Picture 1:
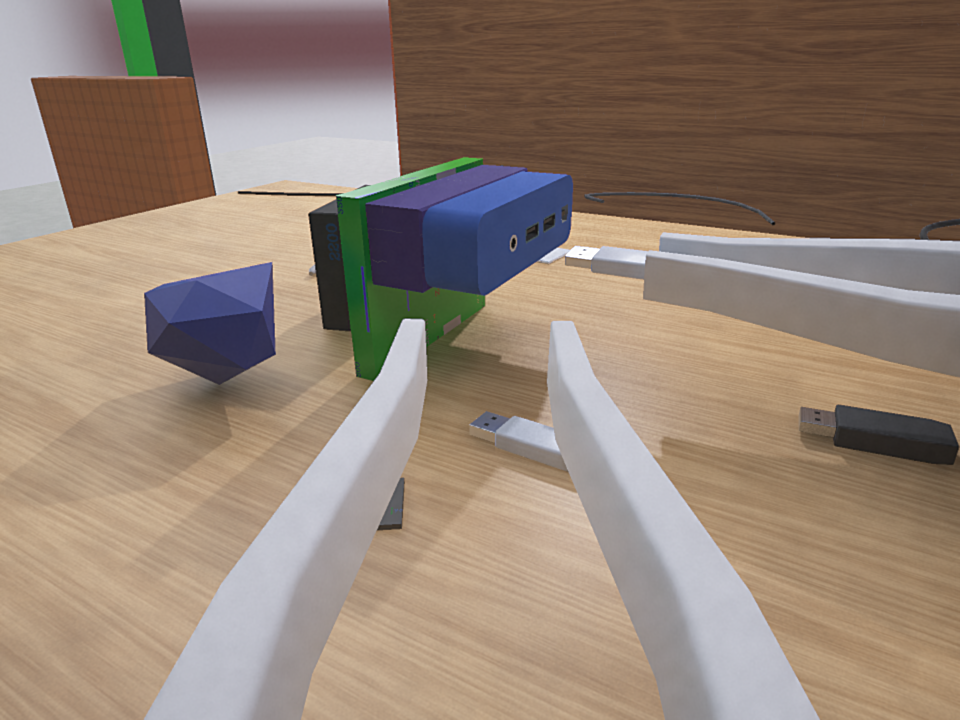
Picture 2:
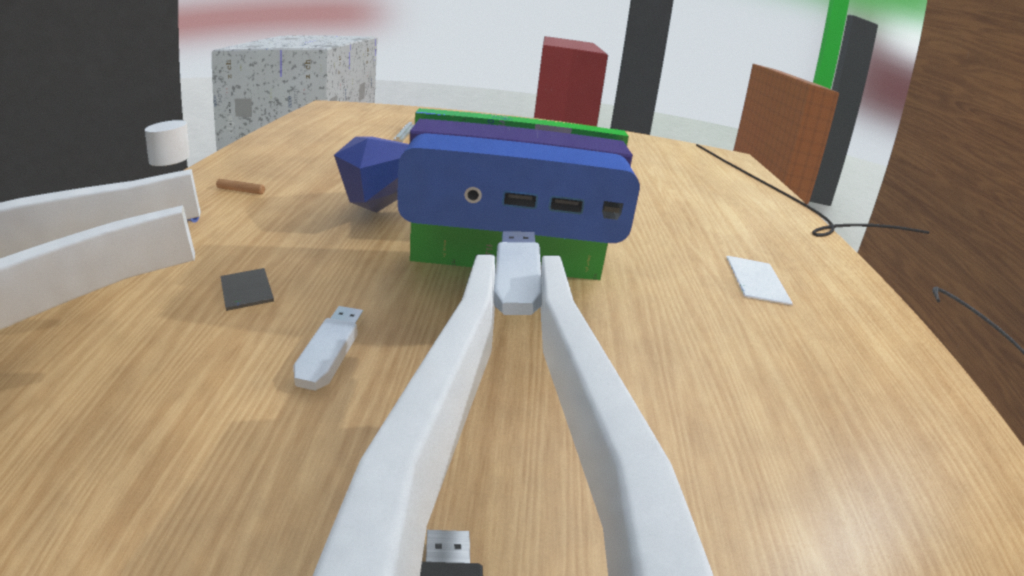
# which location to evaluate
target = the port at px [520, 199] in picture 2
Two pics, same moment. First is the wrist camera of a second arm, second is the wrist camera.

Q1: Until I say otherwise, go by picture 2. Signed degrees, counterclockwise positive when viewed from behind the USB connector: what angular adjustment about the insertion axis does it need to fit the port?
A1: -5.9
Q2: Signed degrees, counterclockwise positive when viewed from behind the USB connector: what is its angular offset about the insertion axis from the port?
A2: +5.9
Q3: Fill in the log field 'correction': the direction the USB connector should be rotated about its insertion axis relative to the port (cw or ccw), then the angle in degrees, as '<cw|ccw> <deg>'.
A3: cw 5.9
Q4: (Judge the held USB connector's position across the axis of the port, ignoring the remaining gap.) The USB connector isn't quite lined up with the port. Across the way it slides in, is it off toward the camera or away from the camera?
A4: away
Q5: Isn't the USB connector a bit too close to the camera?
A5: No
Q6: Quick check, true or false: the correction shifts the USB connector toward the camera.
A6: True
